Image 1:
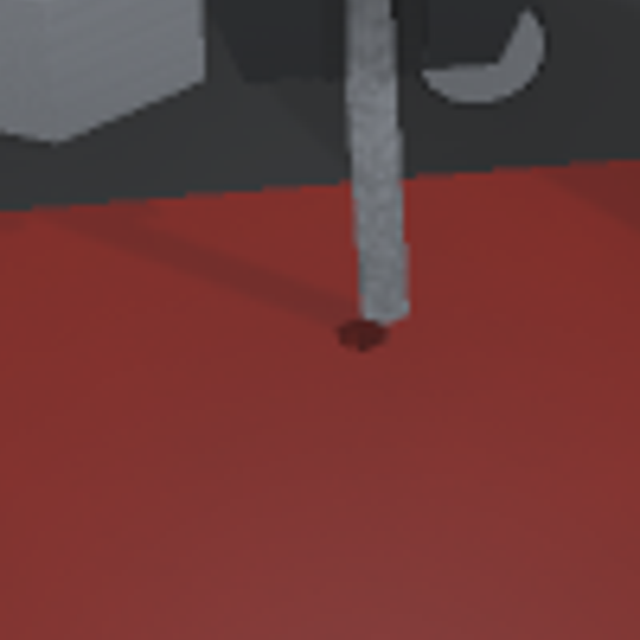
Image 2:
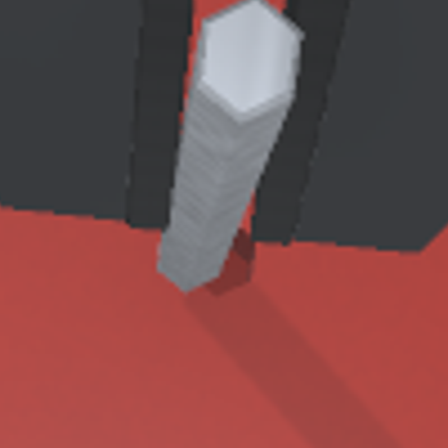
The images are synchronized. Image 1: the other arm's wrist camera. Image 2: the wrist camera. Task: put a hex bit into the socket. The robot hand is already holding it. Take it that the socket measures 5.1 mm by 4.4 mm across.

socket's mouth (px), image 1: (362, 334)
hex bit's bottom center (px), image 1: (384, 312)
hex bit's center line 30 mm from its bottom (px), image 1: (366, 6)
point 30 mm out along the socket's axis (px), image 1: (353, 49)
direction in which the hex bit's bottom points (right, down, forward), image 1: [0.04, 0.84, 0.54]
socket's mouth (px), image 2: (221, 256)
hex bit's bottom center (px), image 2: (189, 254)
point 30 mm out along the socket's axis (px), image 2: (259, 80)
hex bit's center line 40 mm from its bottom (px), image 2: (233, 106)
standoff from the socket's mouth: 1.8 mm
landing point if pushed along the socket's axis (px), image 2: (188, 262)
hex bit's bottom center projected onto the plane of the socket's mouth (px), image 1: (385, 328)
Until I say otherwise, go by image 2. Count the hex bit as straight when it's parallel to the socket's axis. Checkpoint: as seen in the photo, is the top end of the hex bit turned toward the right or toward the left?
right
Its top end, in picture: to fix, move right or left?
left
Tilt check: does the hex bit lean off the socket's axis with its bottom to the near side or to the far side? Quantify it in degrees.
far side, 7°
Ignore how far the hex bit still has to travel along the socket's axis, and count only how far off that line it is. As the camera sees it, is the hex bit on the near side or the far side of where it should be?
the near side
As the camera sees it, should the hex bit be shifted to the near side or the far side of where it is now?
the far side
